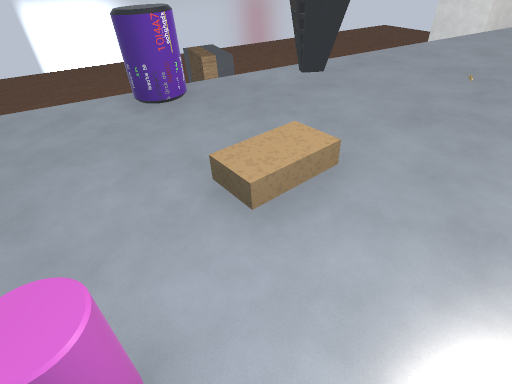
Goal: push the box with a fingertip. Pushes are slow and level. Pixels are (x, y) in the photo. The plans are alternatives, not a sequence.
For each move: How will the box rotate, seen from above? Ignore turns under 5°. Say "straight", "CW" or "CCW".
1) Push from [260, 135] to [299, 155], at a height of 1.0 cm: CW
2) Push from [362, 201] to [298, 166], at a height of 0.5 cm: CCW
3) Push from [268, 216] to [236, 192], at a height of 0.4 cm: CW
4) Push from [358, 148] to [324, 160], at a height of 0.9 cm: CW
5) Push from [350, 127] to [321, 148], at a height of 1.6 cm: CW
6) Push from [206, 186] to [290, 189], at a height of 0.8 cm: CCW
